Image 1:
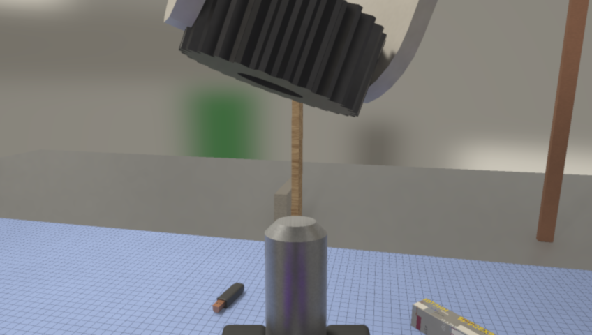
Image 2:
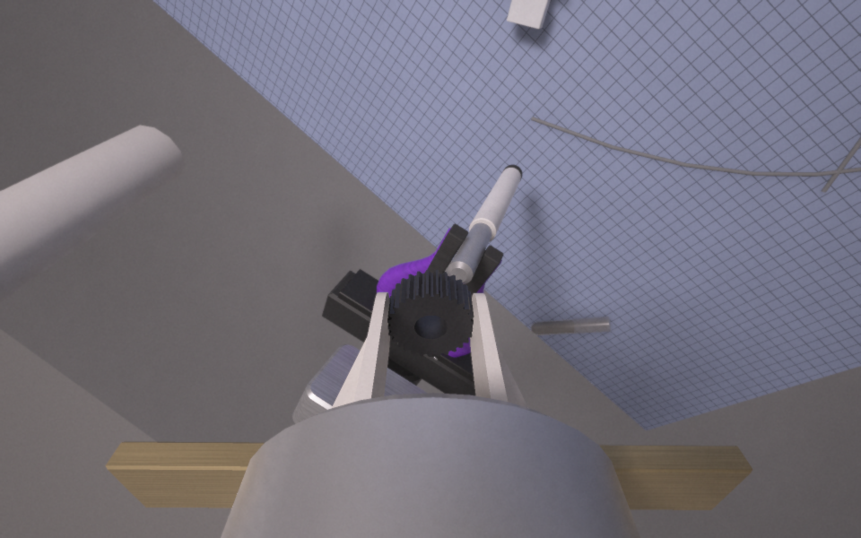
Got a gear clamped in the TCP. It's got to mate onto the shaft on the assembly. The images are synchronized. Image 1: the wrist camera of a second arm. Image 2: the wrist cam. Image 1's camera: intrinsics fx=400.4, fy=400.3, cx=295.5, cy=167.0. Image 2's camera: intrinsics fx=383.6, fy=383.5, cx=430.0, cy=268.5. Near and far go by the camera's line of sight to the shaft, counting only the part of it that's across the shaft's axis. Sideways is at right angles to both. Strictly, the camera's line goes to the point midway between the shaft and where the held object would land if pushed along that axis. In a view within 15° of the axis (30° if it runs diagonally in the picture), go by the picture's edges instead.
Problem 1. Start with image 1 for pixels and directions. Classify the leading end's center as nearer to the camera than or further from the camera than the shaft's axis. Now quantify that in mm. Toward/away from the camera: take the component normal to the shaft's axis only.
nearer, 1.0 mm

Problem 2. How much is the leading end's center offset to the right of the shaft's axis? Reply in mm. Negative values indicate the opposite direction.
-4.1

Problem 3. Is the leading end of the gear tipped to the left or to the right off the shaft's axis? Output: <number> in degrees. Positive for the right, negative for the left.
-20

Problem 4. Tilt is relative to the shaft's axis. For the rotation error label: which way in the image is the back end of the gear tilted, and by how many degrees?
Right, 20°

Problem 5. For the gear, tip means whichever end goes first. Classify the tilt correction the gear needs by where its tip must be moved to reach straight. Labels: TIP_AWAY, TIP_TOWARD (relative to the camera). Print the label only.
TIP_AWAY

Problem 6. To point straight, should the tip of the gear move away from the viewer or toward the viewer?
away
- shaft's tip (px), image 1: (296, 221)
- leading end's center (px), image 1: (270, 85)
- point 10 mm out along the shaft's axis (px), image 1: (296, 162)
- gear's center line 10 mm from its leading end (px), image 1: (291, 25)
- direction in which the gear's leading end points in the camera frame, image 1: [-0.34, 0.94, 0.08]
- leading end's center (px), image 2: (430, 302)
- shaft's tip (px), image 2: (458, 275)
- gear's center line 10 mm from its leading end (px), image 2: (431, 322)
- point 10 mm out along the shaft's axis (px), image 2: (451, 288)
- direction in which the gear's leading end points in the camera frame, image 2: [0.00, -0.60, 0.80]
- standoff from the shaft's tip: 22.5 mm
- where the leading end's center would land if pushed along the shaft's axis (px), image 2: (448, 271)
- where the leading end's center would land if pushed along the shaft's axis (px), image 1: (271, 222)
